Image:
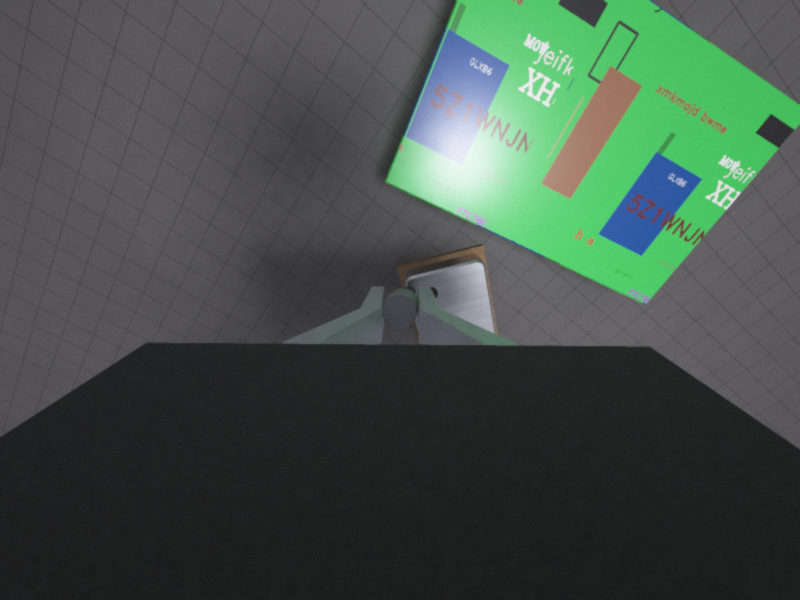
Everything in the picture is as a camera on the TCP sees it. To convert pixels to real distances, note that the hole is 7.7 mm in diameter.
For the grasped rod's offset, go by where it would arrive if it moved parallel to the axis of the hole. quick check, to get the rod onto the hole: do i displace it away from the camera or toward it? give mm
away from the camera, 2.3 mm

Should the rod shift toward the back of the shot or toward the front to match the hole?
Toward the back

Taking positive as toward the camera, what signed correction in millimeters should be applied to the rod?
-2.3 mm

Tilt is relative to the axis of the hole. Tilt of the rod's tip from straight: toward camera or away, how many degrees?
Away, 13.4°

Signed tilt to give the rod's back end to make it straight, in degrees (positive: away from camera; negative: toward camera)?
+13.4°

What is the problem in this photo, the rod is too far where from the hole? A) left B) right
A

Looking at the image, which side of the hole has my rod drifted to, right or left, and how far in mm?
Left, 10.9 mm

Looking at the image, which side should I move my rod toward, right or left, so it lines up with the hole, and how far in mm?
Right, 10.9 mm

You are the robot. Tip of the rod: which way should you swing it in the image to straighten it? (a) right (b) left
b
